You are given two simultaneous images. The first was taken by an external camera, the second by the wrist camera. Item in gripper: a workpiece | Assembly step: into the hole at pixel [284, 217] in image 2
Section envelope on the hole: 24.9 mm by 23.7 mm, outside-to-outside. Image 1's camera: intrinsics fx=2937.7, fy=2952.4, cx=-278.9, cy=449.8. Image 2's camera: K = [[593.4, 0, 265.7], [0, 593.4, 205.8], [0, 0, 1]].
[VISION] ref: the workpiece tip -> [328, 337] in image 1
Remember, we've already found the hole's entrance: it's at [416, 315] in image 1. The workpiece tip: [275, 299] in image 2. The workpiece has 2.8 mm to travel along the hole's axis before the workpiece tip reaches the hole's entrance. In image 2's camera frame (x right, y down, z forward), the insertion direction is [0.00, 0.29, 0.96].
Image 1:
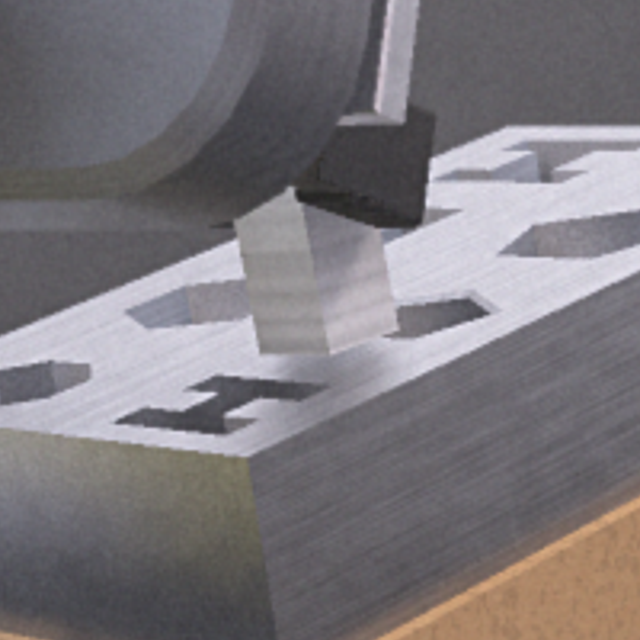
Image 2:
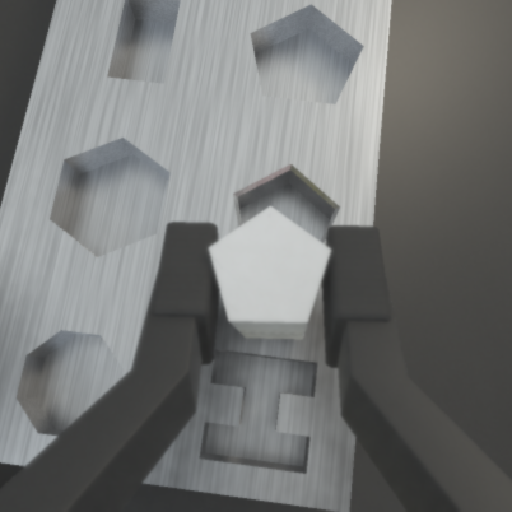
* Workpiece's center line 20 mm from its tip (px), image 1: [305, 212]
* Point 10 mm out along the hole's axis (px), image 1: [407, 254]
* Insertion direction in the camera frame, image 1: [0.20, 0.94, 0.26]
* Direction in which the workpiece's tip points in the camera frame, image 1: [0.23, 0.95, 0.23]
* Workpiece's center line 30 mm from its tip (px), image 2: [270, 277]
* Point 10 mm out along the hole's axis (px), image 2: [285, 205]
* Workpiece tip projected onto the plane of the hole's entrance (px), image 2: [274, 300]
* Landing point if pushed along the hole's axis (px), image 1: [331, 354]

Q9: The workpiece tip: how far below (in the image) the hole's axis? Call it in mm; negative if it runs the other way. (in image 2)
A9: 20.8

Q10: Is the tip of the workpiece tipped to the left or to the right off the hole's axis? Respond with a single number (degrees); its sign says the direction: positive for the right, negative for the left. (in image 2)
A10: 2

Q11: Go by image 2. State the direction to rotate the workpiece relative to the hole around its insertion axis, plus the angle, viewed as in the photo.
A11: clockwise, 6°

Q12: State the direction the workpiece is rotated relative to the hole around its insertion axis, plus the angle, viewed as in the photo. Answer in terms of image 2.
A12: counterclockwise, 6°

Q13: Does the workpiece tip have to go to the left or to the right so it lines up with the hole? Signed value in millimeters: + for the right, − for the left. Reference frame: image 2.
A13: 2.4

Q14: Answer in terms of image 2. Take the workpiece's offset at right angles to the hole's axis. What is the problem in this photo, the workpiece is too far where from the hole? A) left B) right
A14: A

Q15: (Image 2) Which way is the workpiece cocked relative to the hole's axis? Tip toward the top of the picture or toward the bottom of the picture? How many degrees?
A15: 0 degrees
